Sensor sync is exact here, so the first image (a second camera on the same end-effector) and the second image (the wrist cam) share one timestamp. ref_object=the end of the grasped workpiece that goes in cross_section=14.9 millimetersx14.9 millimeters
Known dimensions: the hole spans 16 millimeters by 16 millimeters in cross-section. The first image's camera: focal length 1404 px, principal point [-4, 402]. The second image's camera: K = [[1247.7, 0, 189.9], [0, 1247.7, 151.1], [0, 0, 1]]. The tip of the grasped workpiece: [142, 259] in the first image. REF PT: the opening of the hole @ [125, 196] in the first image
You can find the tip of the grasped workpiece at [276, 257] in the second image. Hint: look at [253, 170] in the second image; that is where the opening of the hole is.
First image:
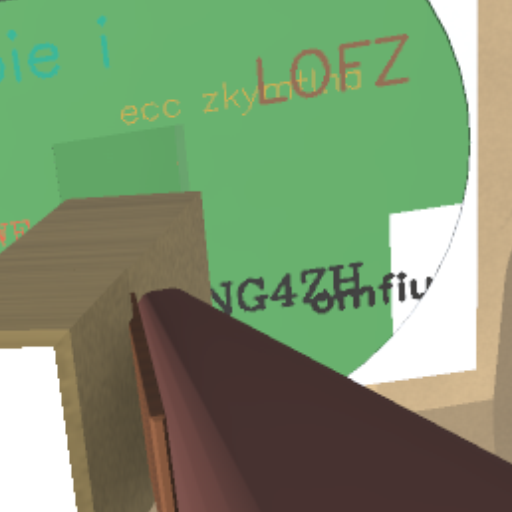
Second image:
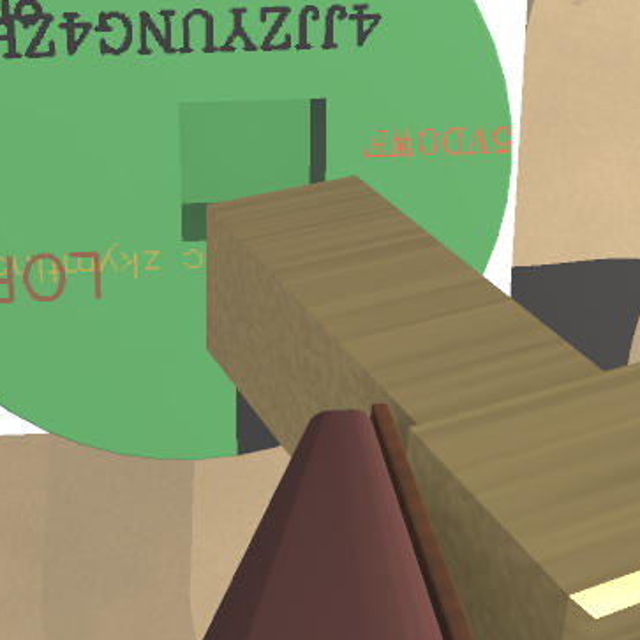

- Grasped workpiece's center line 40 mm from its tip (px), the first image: [17, 396]
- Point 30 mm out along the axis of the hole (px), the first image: [150, 293]
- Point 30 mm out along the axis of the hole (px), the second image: [284, 276]
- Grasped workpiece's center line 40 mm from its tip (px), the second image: [548, 533]
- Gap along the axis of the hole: 23.1 mm
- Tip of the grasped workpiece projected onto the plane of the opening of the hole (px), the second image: [253, 179]
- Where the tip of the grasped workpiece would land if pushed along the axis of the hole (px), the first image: [124, 188]

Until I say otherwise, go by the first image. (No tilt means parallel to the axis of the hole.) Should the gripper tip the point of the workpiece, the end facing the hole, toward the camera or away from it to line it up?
Toward the camera

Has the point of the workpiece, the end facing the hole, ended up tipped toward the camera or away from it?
Away from it

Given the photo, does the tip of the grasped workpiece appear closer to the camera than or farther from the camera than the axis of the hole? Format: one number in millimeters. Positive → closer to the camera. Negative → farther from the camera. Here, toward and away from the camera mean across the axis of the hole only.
1.0

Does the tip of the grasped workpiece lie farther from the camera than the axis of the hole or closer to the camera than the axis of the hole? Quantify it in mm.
Closer, 1.0 mm

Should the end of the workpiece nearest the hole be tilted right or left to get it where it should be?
left

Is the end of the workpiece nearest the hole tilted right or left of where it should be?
right

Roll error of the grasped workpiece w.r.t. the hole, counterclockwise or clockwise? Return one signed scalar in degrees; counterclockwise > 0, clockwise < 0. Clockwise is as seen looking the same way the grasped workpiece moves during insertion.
1

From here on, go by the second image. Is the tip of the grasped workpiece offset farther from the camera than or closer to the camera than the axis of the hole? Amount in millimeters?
Farther, 1.0 mm

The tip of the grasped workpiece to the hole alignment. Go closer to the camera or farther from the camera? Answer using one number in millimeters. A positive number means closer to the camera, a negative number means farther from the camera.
1.0
